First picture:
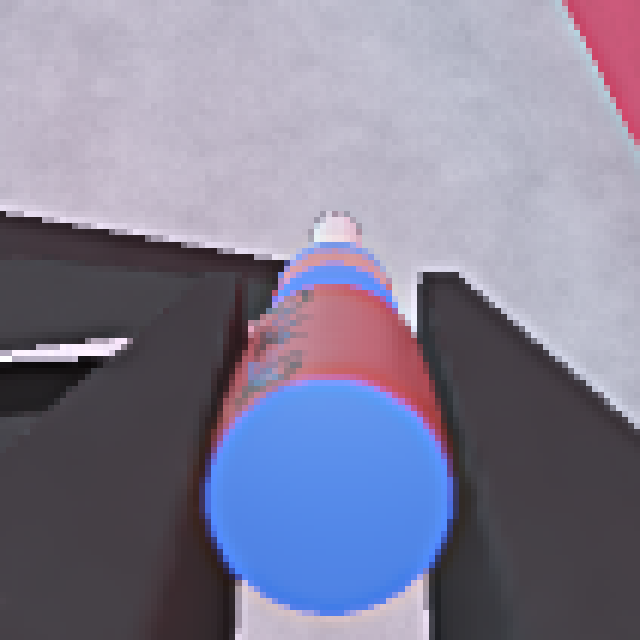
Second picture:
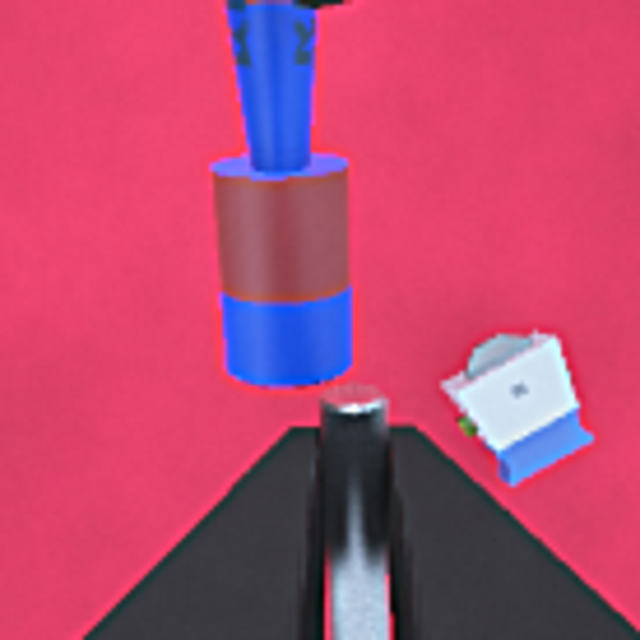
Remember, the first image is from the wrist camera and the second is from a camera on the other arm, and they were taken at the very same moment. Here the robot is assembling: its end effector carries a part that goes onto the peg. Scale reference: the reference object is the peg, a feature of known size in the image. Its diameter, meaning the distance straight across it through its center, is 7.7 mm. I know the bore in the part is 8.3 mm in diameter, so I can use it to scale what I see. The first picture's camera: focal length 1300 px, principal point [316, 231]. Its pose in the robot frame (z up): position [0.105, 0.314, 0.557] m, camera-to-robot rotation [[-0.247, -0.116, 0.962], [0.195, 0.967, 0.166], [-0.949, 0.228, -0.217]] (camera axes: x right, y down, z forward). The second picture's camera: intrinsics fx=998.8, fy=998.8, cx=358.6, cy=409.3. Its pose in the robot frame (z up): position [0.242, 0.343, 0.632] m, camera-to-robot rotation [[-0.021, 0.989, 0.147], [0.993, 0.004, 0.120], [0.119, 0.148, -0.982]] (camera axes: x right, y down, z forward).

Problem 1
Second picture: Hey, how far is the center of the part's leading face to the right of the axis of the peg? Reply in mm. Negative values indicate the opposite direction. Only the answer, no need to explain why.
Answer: -6.7

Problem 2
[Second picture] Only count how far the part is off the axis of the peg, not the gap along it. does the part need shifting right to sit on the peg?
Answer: yes
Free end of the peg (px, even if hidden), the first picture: [339, 347]
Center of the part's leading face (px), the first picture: [334, 298]
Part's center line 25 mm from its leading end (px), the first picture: [333, 336]
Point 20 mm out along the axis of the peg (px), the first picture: [341, 382]
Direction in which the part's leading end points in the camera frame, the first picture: [0.02, -0.10, 0.99]
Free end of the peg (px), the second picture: [351, 394]
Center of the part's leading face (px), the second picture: [289, 364]
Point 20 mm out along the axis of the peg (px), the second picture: [346, 215]
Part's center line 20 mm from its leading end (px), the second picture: [280, 180]
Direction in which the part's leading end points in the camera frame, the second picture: [0.02, 0.92, 0.40]
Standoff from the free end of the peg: 3.7 mm
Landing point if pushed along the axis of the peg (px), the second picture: [291, 396]
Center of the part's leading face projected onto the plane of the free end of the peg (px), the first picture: [334, 293]
